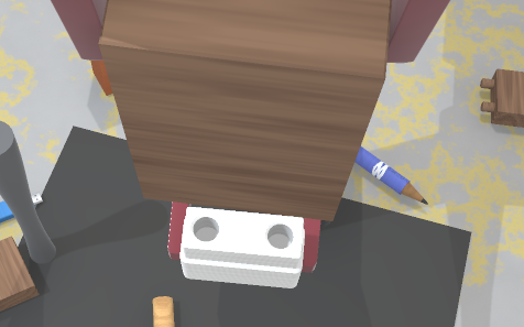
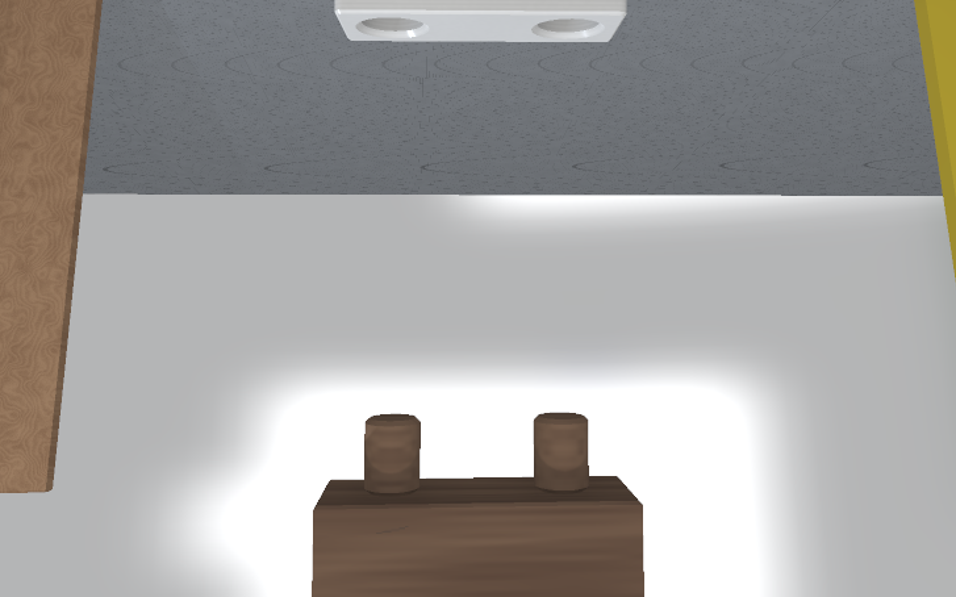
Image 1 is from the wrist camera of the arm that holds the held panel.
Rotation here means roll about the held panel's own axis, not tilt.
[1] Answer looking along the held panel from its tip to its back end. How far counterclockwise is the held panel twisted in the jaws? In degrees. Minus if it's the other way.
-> 7

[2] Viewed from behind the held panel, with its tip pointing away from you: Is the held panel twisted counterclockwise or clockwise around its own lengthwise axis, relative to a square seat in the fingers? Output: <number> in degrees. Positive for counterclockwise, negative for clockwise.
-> -7
